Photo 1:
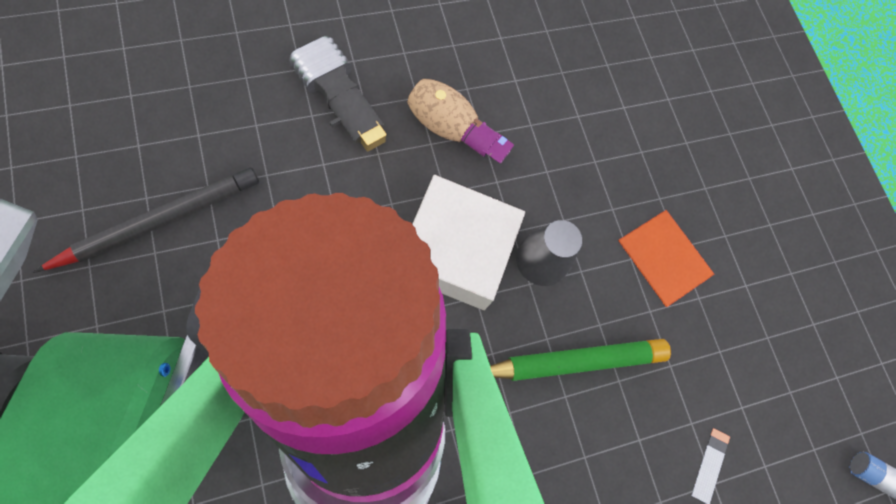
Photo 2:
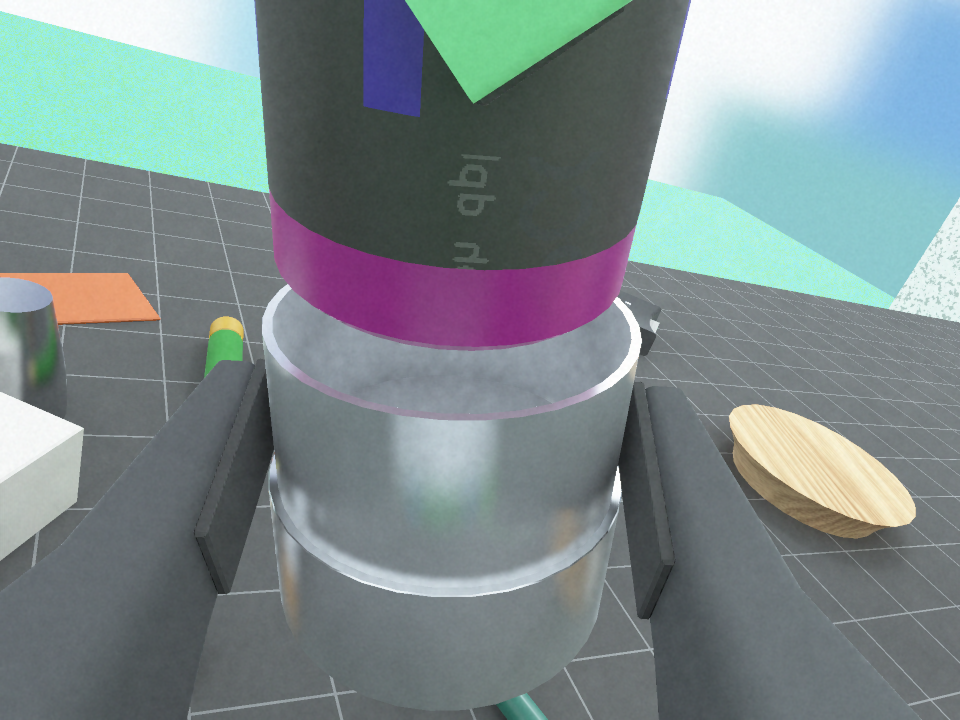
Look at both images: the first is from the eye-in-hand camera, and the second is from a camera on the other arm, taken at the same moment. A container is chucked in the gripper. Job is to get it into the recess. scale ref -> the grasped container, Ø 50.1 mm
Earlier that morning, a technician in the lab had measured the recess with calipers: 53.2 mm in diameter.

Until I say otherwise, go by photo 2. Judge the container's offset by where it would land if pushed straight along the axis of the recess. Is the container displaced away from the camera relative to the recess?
Yes
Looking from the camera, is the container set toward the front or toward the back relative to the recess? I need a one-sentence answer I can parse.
It is set toward the back.
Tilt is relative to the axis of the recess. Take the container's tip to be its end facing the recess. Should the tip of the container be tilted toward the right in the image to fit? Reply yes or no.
yes
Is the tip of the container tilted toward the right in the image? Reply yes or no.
no
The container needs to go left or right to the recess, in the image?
Right
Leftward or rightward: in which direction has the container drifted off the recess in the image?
Leftward
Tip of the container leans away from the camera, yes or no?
Yes
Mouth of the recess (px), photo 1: (363,431)
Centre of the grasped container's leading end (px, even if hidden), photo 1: (368,422)
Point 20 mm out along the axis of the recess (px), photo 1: (362,412)
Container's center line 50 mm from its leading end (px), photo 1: (348,369)
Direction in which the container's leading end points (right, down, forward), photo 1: [-0.01, 0.52, 0.86]
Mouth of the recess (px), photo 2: (454,314)
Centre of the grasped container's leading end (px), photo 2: (450,260)
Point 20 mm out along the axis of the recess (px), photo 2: (459,184)
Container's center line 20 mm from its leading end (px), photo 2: (461,124)
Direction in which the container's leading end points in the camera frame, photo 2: [-0.09, 0.81, 0.58]
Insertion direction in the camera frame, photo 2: [-0.05, 0.86, 0.50]
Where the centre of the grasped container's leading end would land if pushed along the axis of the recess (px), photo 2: (448,309)
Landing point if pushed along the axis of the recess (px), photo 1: (368,429)
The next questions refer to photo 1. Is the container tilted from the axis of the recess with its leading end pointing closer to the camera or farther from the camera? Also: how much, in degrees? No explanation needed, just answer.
Farther, 1.4°
